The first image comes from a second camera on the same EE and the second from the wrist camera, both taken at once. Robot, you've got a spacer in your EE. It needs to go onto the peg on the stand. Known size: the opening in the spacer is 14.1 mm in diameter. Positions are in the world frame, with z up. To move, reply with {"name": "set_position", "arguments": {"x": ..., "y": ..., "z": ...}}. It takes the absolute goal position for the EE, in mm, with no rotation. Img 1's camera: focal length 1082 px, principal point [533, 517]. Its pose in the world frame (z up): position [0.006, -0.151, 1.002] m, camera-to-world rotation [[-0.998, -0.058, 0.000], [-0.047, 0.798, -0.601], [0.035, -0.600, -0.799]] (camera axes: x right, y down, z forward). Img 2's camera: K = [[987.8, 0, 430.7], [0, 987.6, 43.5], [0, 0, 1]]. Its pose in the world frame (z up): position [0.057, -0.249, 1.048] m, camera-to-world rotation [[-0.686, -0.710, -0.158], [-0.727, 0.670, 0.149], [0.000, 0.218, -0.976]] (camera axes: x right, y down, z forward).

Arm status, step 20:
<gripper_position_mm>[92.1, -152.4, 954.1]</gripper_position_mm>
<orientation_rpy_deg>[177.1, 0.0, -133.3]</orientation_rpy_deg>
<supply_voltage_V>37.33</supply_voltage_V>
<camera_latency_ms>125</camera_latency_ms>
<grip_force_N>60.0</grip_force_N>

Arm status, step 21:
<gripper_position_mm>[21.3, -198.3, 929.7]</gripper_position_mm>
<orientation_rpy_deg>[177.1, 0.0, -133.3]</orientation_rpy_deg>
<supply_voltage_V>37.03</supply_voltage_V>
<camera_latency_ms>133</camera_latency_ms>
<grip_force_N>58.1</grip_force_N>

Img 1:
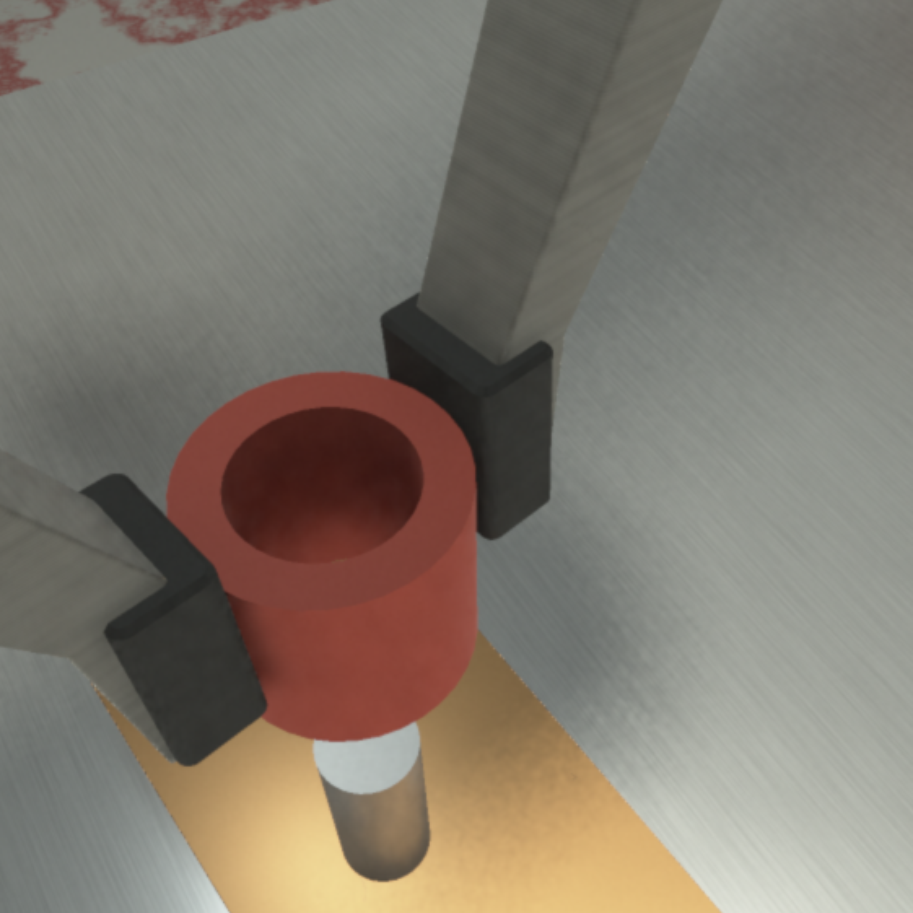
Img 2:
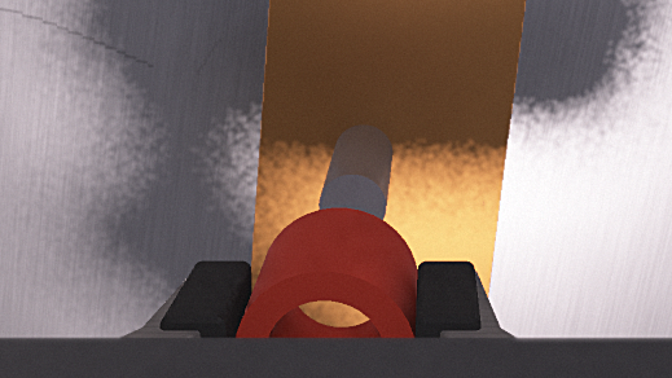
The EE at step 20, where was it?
[92.1, -152.4, 954.1]
